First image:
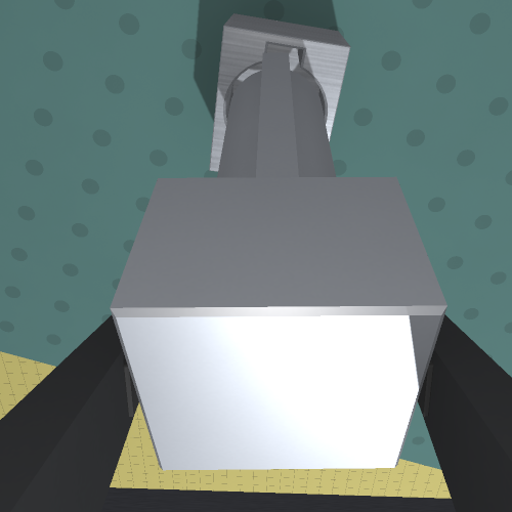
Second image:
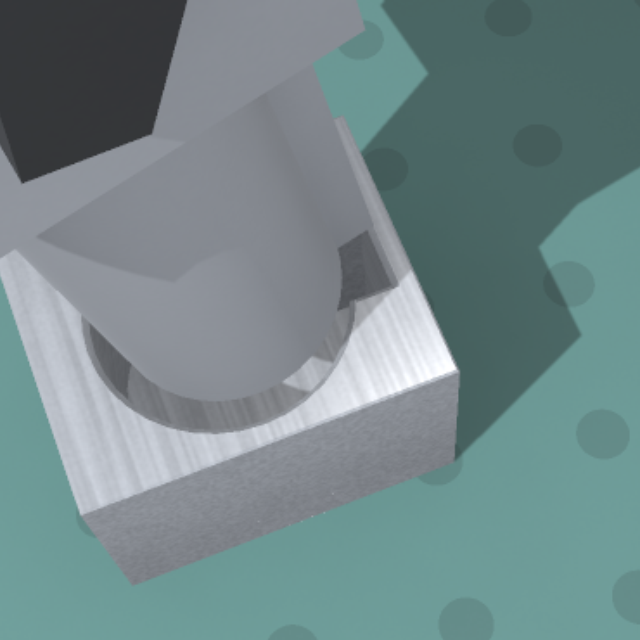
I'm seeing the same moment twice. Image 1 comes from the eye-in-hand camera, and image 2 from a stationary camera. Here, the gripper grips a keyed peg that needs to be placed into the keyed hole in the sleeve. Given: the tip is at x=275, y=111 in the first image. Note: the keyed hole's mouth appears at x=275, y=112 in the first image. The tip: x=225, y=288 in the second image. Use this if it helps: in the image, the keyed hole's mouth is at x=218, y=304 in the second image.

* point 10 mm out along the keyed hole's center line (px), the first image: x=275, y=120
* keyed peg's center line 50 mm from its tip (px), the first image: x=276, y=181
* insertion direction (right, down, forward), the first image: [0.00, -0.45, 0.89]
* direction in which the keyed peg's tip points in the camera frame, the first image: [-0.01, -0.57, 0.82]
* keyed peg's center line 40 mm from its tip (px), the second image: x=148, y=178
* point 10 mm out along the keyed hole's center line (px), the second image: x=209, y=275
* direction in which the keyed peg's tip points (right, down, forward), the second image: [0.17, 0.27, 0.95]
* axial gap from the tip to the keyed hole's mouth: 4.1 mm
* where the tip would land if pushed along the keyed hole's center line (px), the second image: x=228, y=300
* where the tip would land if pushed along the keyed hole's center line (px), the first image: x=276, y=108
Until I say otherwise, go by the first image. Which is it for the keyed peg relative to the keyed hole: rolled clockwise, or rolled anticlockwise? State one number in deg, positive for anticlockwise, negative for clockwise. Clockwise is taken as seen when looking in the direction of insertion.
9
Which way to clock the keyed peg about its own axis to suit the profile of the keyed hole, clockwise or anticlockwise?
clockwise
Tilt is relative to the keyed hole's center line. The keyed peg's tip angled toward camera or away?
toward
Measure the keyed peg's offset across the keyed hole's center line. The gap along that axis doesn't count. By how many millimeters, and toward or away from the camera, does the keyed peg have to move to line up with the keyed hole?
1.8 mm away from the camera.
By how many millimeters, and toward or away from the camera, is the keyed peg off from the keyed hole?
1.8 mm toward the camera.
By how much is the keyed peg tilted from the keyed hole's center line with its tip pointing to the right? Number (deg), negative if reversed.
-1
